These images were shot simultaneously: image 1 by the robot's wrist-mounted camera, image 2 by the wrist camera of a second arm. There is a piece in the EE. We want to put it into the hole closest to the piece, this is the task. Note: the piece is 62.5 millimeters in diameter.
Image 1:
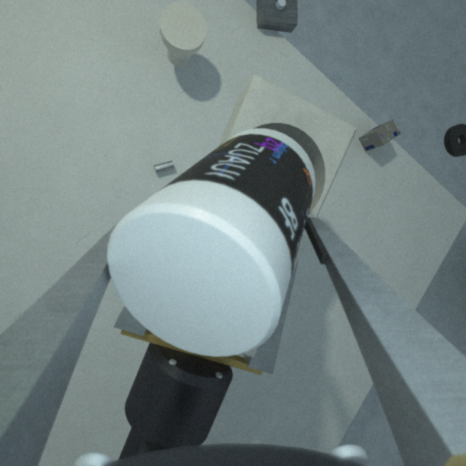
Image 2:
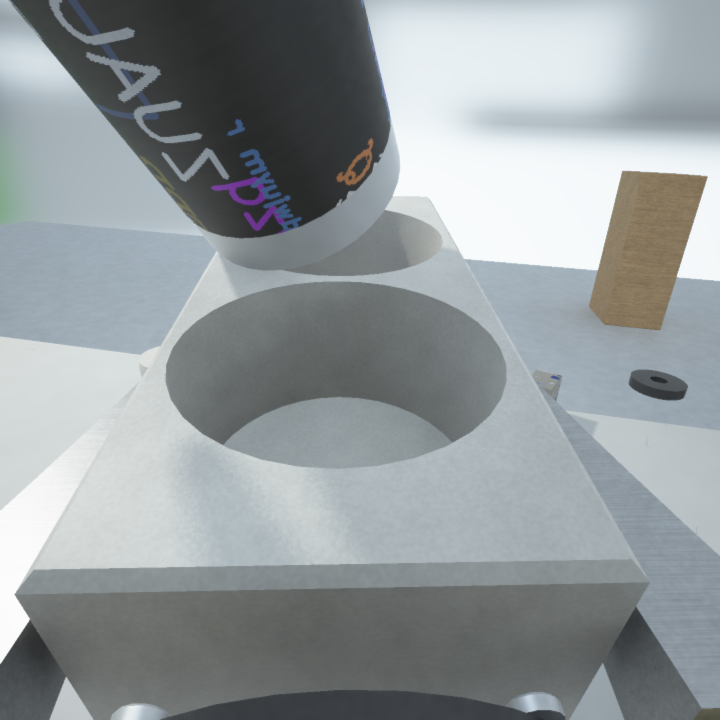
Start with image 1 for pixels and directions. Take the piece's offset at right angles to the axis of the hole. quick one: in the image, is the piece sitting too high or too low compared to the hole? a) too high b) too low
b

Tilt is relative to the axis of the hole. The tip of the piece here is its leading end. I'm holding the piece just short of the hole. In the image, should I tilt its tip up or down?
Down

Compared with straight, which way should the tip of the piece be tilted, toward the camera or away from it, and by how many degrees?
Toward the camera, 28°

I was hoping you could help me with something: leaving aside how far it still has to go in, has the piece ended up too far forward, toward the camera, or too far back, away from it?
forward

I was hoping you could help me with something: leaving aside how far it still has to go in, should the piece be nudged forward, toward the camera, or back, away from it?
back
